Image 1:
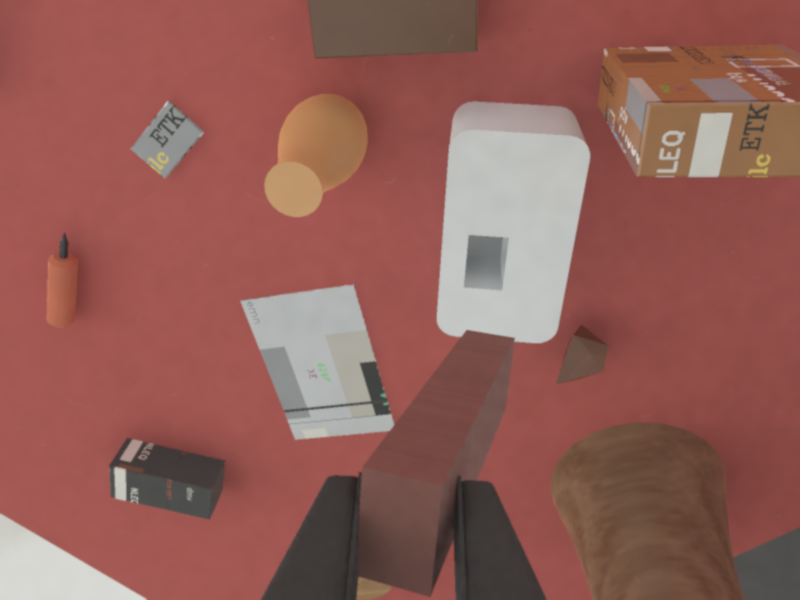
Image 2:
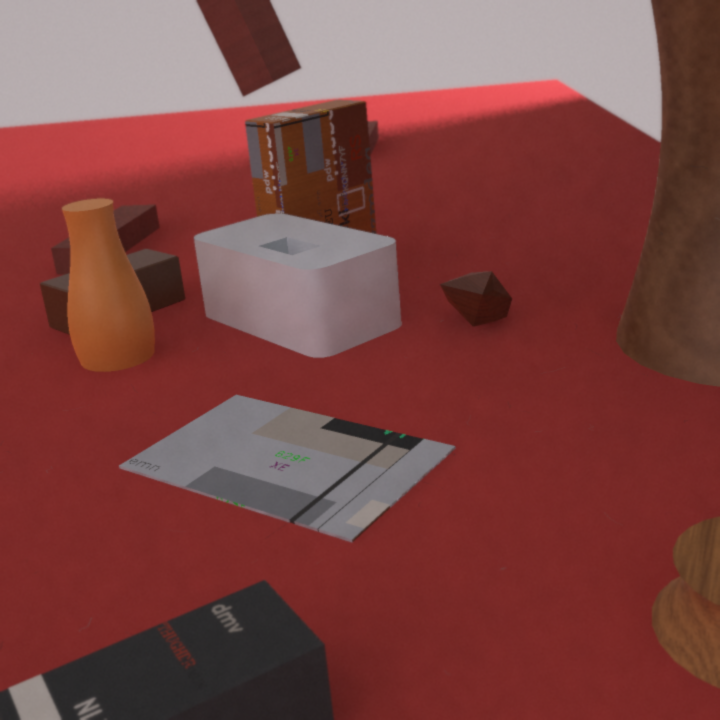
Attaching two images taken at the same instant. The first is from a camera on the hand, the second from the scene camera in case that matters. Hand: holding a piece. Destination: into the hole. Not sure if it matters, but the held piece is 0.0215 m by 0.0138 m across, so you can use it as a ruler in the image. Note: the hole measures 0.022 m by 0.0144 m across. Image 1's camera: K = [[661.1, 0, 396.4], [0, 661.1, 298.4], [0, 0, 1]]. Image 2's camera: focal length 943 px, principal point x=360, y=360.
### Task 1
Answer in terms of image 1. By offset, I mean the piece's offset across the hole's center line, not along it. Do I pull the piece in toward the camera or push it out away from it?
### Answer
Pull it in toward the camera, 1 mm.

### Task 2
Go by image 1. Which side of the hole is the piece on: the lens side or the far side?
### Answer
the far side

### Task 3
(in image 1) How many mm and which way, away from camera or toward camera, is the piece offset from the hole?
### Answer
1 mm away from the camera.

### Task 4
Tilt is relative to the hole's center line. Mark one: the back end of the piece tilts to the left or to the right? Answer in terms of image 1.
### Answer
left

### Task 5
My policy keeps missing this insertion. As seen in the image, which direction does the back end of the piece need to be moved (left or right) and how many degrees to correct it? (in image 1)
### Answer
Right, 10 degrees

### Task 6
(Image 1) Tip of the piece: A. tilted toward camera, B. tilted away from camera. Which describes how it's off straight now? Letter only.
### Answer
B

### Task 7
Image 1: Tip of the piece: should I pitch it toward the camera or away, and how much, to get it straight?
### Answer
Toward, 18°

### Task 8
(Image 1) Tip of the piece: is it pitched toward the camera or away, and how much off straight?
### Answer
Away, 18°
